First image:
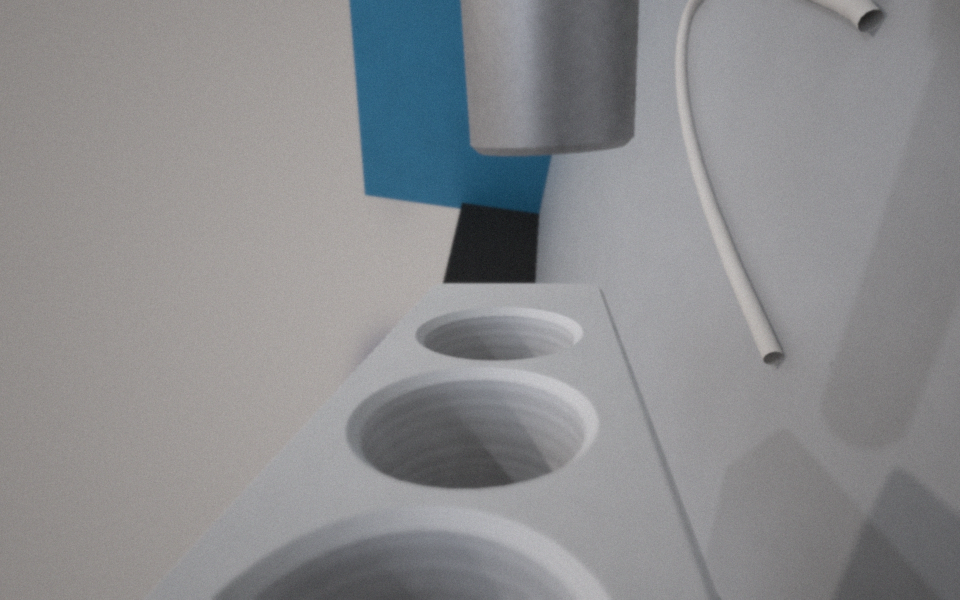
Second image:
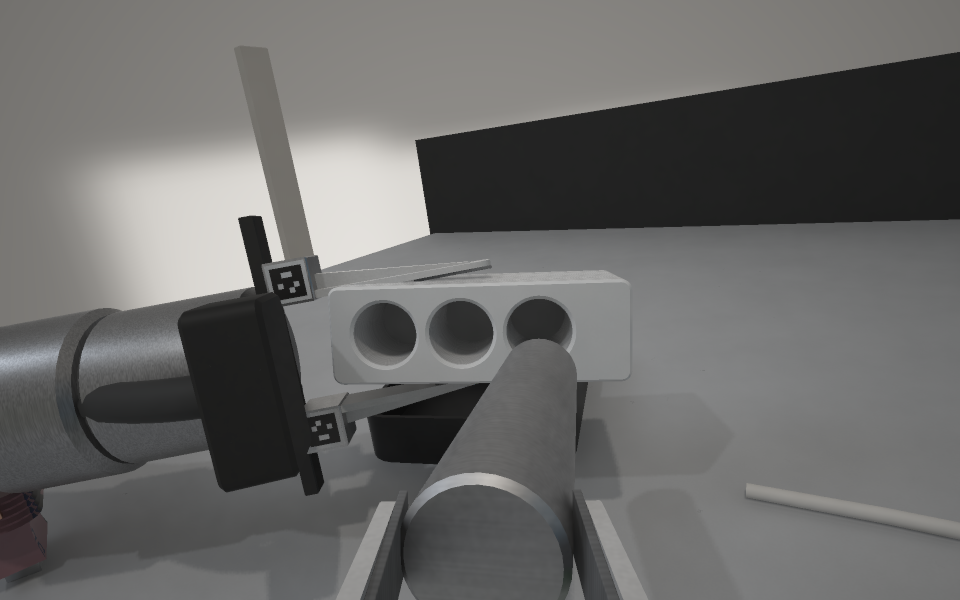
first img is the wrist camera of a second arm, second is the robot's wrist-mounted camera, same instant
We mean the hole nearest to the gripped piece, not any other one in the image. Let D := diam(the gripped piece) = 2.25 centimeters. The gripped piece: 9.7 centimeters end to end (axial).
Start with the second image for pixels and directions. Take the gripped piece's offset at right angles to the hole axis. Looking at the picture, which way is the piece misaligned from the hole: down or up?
Down
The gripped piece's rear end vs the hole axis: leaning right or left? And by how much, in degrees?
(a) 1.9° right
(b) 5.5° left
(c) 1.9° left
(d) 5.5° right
b
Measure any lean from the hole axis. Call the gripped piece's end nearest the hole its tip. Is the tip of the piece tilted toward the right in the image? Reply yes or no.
yes
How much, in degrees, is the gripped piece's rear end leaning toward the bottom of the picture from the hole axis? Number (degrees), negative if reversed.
-1.2
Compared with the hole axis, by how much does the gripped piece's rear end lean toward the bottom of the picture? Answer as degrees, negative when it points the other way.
-1.2
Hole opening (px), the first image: [498, 329]
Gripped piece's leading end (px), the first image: [551, 148]
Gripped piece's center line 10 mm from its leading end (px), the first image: [549, 70]
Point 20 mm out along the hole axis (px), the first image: [495, 200]
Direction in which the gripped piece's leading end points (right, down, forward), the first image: [0.06, 0.94, 0.35]
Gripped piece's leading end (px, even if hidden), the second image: [539, 374]
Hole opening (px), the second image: [539, 332]
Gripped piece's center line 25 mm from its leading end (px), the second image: [532, 397]
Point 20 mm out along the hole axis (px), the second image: [540, 343]
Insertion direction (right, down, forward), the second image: [0.09, -0.13, 0.99]
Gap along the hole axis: 27.2 mm
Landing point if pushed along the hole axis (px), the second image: [538, 354]
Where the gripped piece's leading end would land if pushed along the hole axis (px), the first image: [549, 331]
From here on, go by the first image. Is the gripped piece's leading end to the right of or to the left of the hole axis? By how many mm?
7.9 mm right
